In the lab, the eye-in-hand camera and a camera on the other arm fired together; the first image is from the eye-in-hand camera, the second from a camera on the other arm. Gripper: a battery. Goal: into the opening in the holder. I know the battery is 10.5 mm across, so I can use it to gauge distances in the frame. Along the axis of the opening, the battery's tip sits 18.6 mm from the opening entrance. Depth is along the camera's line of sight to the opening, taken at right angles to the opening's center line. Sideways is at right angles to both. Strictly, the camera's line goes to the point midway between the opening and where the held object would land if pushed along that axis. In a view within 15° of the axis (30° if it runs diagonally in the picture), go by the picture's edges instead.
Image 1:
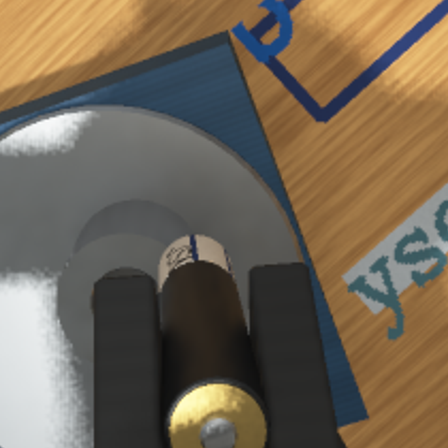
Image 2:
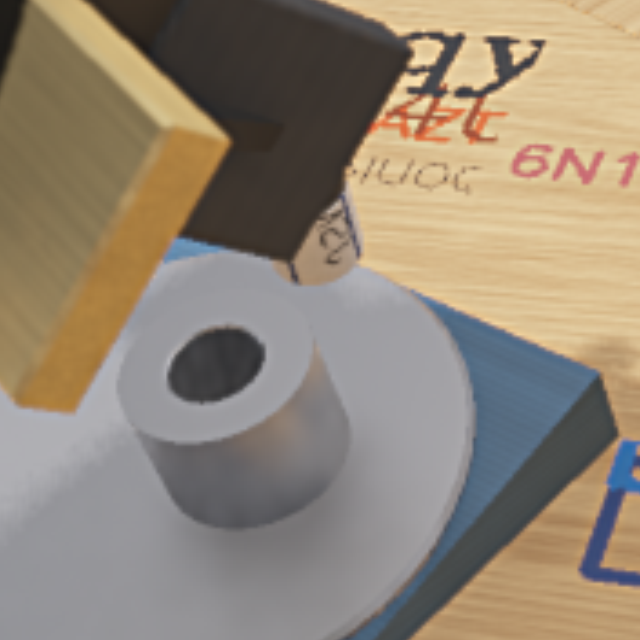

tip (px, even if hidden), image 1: (195, 270)
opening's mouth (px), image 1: (127, 304)
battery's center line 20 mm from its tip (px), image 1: (203, 328)
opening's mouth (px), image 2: (214, 363)
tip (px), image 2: (317, 251)
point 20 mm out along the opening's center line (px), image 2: (158, 248)
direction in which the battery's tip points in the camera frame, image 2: [0.09, 0.62, 0.78]
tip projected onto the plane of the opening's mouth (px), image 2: (361, 360)
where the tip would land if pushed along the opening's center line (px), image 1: (199, 224)
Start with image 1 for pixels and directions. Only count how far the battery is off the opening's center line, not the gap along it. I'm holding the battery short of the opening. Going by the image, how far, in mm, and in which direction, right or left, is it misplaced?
9.3 mm, right
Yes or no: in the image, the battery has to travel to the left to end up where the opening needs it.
Yes
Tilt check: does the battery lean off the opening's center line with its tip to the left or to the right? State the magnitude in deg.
5° left
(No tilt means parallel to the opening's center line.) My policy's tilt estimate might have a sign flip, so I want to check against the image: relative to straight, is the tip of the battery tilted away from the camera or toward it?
The tip is tilted away from the camera.
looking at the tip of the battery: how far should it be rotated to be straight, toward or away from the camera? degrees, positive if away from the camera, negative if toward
-3°
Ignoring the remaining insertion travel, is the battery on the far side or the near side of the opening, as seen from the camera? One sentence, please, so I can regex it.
It is on the near side.
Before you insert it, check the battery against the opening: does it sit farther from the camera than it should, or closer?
Closer
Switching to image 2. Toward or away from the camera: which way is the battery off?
Toward the camera
